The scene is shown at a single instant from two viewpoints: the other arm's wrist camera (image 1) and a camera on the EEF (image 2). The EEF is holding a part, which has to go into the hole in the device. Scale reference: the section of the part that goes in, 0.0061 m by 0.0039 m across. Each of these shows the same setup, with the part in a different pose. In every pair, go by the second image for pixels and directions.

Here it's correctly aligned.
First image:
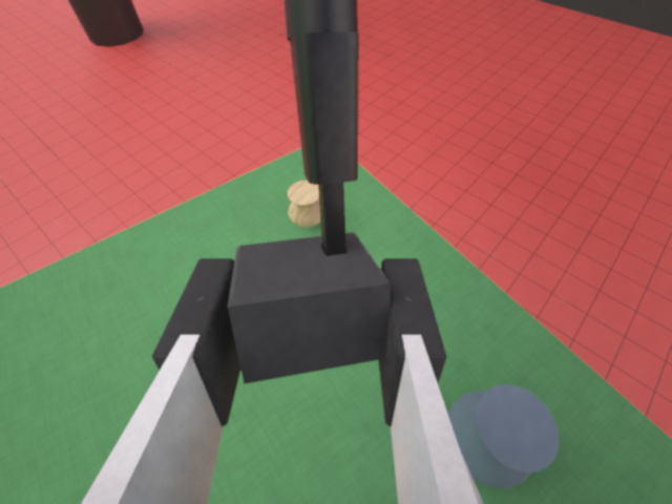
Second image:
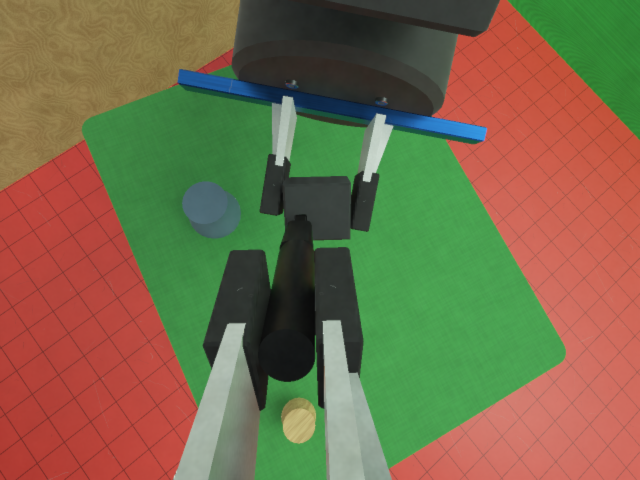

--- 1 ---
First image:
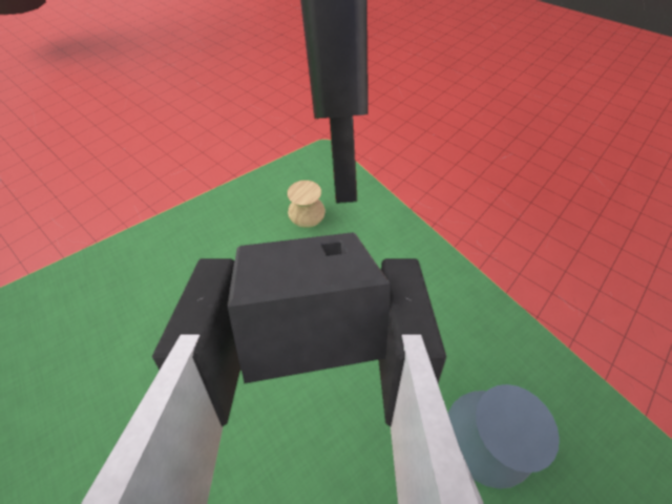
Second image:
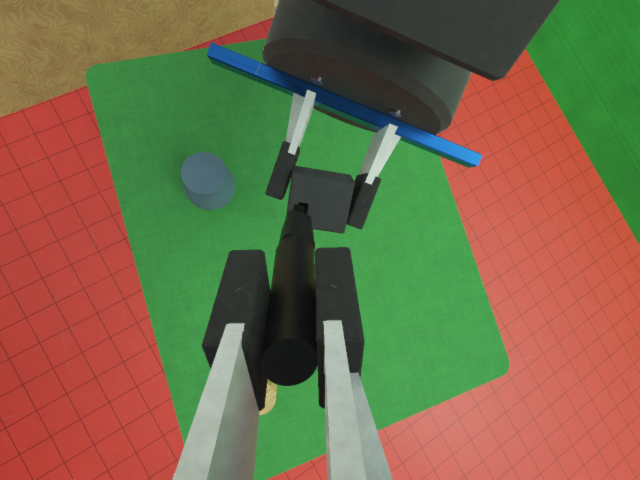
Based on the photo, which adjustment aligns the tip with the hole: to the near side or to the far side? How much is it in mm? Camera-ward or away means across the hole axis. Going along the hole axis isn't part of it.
2.4 mm to the far side
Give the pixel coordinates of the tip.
[296, 212]
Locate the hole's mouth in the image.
[302, 210]
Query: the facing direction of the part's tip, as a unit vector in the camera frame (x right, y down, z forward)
[-0.05, -0.42, 0.91]
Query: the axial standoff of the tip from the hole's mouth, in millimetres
10.4

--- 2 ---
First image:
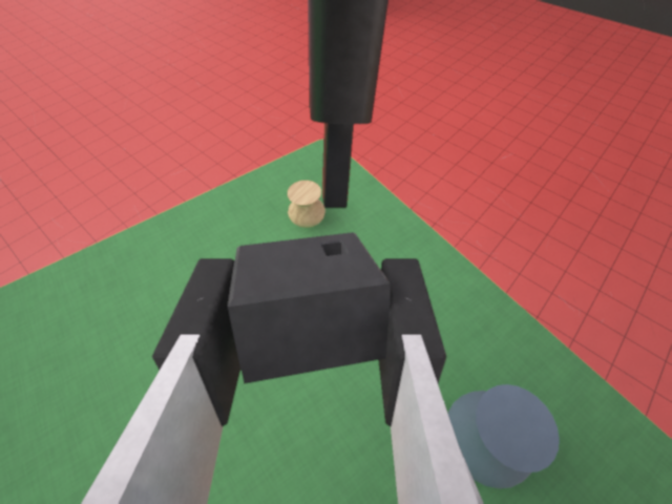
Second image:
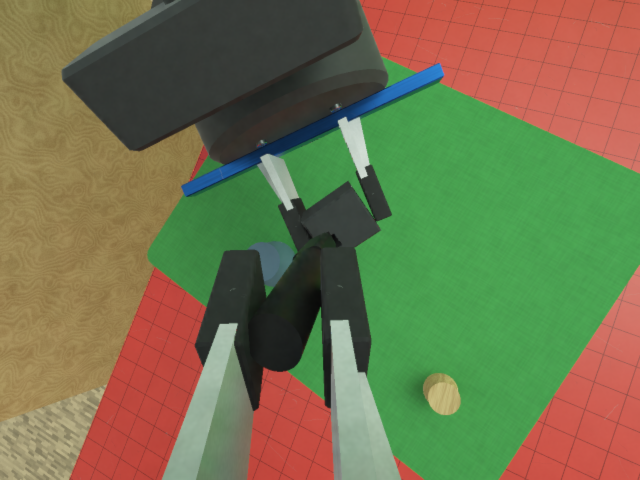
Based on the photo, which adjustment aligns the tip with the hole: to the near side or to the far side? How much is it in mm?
5.5 mm to the far side
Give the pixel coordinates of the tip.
[328, 240]
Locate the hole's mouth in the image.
[333, 242]
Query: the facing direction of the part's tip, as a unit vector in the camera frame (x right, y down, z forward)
[0.14, -0.23, 0.96]
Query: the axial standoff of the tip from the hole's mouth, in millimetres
11.4

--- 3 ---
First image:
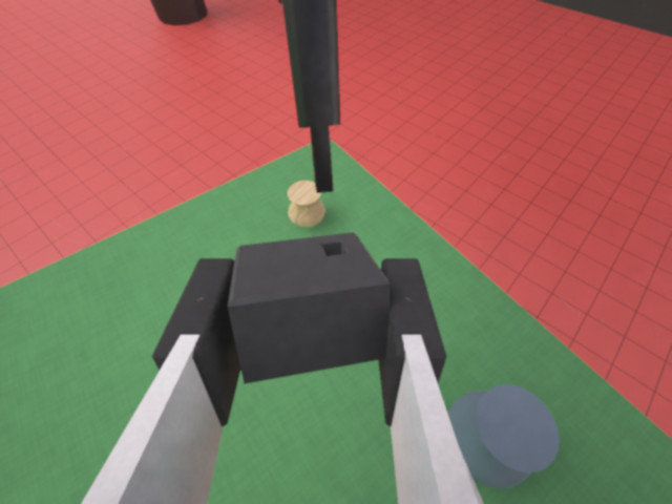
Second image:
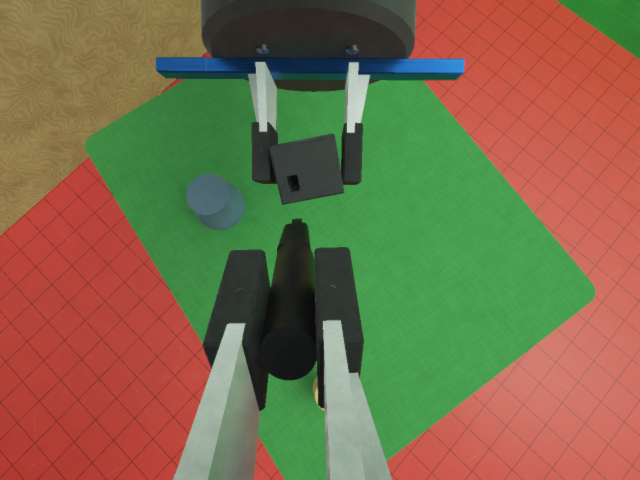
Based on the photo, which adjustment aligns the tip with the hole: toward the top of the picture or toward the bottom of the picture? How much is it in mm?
15.0 mm up
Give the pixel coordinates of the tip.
[297, 225]
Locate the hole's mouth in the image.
[293, 183]
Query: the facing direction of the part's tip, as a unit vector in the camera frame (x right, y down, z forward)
[-0.04, -0.32, 0.94]
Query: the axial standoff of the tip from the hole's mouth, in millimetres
8.0

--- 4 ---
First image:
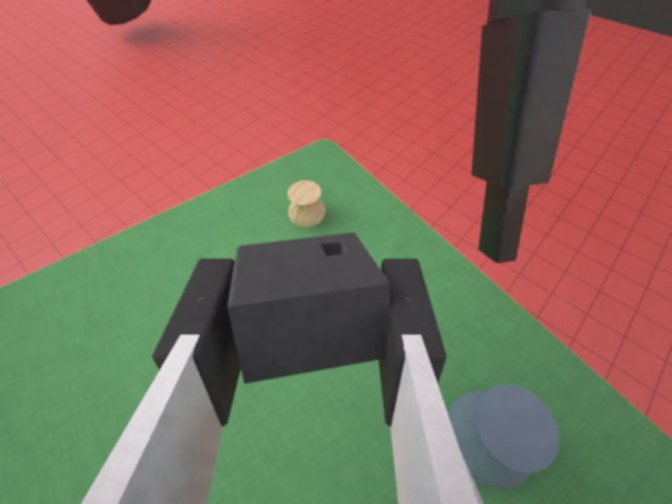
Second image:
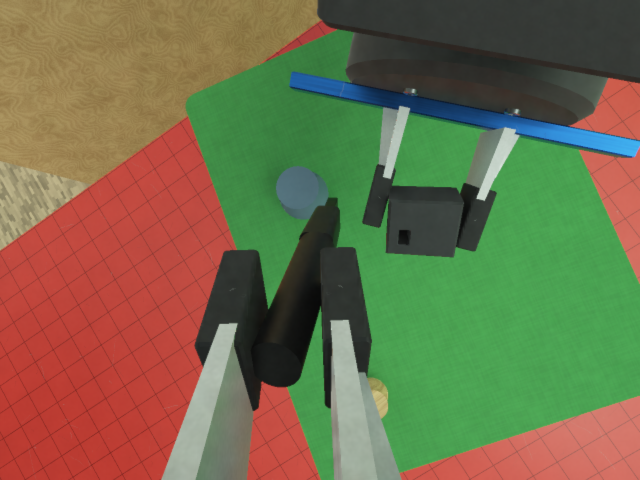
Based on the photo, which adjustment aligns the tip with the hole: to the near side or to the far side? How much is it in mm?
10.0 mm to the far side
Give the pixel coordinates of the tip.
[333, 204]
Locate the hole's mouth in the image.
[404, 237]
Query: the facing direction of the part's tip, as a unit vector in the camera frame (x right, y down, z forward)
[0.17, -0.46, 0.87]
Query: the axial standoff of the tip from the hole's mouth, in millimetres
0.2
